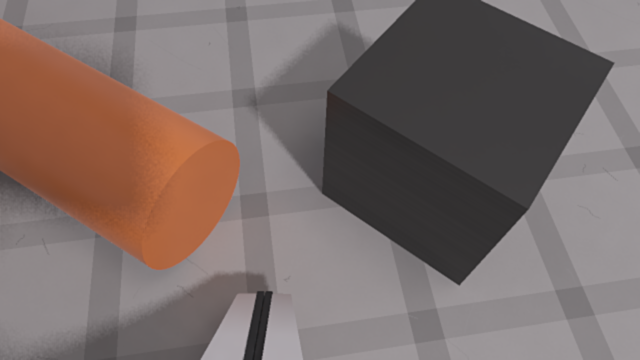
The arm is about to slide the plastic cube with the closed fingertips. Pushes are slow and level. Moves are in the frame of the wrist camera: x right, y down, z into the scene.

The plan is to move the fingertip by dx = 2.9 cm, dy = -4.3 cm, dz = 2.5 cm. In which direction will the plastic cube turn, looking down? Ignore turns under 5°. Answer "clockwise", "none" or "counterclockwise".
clockwise

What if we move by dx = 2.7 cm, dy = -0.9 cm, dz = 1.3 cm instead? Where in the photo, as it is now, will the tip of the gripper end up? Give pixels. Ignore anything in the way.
(380, 254)

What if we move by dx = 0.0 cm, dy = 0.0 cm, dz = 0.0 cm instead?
(263, 306)
